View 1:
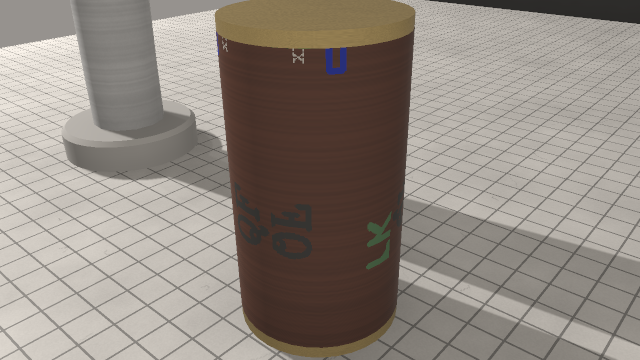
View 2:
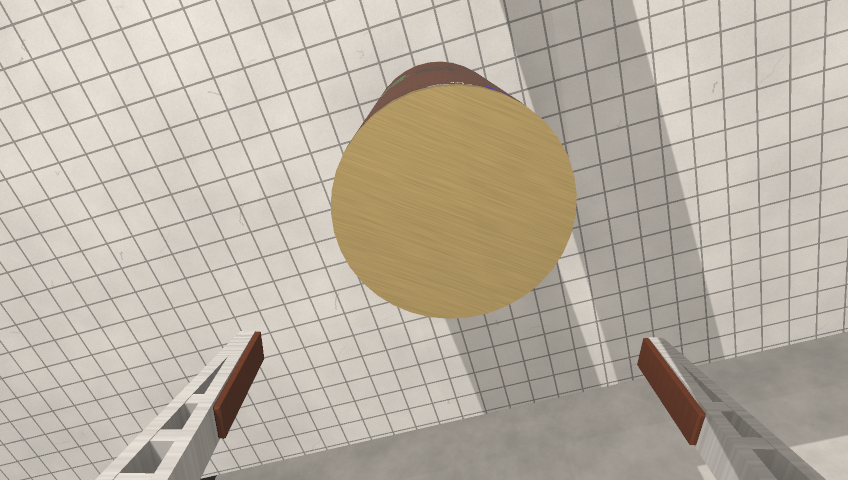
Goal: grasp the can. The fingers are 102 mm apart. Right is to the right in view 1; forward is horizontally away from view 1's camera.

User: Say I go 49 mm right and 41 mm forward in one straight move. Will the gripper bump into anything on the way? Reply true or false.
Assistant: false
